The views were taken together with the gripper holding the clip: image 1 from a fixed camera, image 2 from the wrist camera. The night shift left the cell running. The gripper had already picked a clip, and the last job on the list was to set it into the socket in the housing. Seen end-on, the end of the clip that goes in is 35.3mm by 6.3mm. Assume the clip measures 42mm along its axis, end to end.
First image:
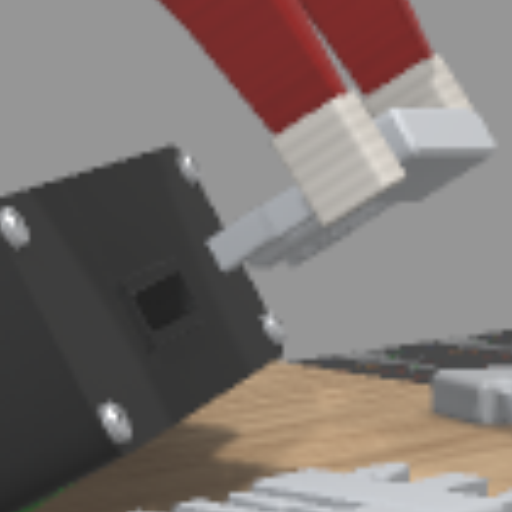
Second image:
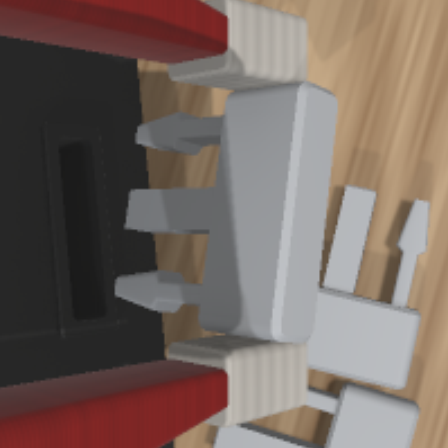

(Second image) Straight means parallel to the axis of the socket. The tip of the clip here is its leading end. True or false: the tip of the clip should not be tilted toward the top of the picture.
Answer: True

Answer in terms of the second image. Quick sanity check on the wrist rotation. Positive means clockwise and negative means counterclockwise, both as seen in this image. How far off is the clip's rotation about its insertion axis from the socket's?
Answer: 9°

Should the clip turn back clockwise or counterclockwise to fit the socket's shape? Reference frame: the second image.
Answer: counterclockwise

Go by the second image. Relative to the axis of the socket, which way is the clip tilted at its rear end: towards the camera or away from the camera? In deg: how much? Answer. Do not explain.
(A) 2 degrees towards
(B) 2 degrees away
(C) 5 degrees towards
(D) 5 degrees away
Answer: C

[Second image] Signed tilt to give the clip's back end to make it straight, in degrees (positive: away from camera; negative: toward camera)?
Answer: +5°

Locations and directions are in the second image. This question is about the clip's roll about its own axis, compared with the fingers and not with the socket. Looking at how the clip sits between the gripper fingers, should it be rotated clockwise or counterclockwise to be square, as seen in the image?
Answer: Counterclockwise

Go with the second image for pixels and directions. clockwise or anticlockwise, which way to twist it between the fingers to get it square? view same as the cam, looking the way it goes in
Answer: anticlockwise
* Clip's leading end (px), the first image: [252, 254]
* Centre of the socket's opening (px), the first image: [165, 300]
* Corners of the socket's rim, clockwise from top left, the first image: [130, 291], [178, 270], [198, 308], [152, 332]
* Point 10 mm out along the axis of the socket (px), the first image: [214, 274]
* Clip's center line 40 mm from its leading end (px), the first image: [437, 136]
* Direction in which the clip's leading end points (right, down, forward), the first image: [-0.75, 0.50, 0.42]
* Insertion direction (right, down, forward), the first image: [-0.84, 0.46, 0.29]
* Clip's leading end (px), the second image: [140, 211]
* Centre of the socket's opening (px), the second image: [82, 228]
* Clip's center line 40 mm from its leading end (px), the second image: [298, 211]
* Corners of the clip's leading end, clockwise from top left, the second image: [137, 124], [165, 132], [142, 298], [113, 295]
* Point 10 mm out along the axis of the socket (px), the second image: [114, 220]
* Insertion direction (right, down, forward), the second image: [-0.80, 0.15, 0.59]
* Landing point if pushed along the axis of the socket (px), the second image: [82, 224]
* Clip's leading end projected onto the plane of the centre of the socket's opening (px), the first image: [166, 300]
